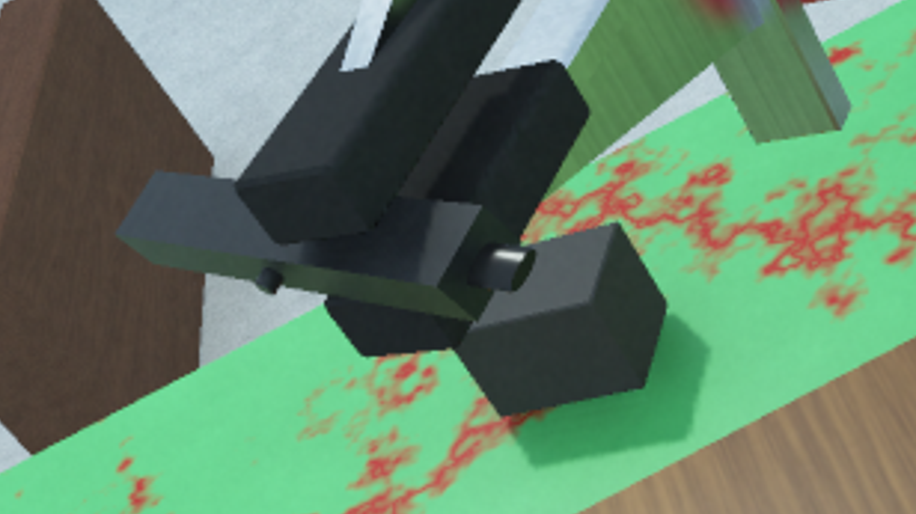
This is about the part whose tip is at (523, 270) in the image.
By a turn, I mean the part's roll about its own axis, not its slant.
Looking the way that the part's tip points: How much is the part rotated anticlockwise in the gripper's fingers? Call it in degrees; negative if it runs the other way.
-13
